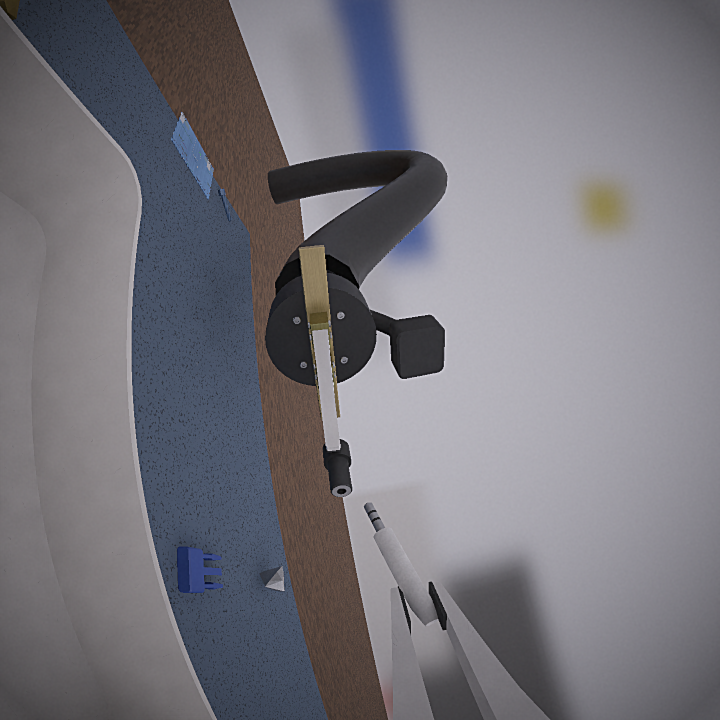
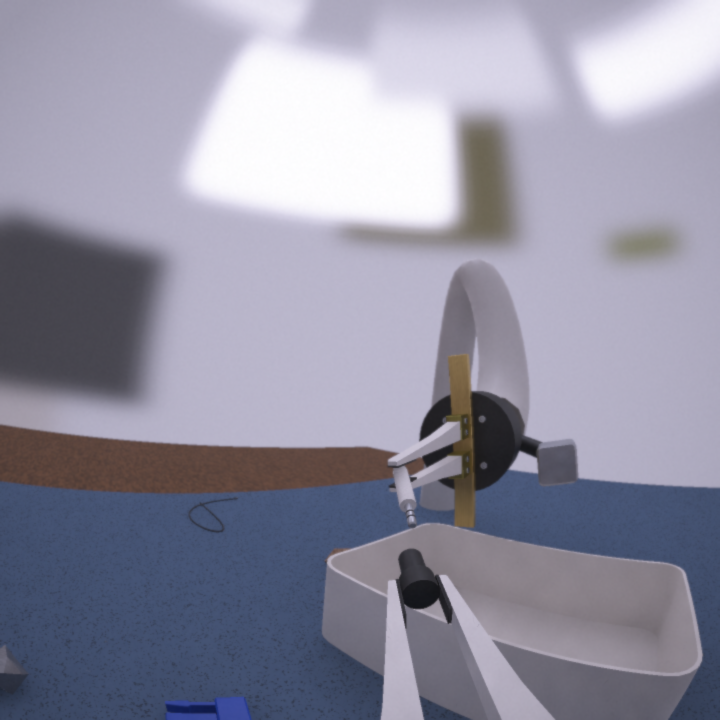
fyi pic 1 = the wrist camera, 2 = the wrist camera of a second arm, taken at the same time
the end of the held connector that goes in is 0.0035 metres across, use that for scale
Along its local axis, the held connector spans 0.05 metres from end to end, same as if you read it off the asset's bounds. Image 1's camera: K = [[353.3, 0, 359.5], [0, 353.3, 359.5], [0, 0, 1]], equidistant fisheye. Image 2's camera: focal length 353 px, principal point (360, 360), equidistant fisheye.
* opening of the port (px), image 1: (341, 491)
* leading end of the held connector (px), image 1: (367, 504)
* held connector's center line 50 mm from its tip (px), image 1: (431, 621)
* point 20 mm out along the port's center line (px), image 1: (347, 534)
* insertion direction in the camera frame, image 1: [-0.14, -0.52, 0.84]
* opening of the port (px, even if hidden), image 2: (410, 558)
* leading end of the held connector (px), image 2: (412, 525)
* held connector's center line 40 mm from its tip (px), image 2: (401, 475)
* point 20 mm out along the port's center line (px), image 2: (403, 534)
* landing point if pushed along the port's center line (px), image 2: (417, 536)
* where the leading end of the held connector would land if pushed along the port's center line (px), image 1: (363, 484)

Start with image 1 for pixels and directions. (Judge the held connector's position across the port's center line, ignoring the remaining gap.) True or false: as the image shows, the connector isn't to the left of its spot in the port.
True

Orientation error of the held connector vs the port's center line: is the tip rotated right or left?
left

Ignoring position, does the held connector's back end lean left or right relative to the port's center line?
right

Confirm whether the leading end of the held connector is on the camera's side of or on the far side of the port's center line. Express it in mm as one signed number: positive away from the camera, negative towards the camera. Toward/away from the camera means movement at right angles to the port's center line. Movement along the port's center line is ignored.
-2

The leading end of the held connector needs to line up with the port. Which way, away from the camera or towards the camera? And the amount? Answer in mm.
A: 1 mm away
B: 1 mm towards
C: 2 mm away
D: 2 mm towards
C

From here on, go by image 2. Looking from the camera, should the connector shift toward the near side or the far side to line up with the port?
Far side

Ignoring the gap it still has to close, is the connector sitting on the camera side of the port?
Yes
